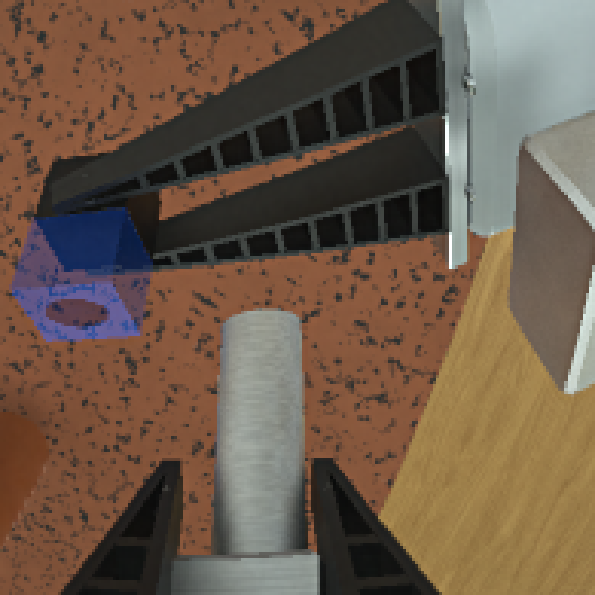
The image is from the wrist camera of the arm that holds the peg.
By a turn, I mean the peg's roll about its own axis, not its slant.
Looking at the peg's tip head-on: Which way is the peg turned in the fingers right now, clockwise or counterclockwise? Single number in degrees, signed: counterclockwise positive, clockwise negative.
-13.2
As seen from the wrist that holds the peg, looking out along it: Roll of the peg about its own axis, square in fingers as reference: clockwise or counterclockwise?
Counterclockwise
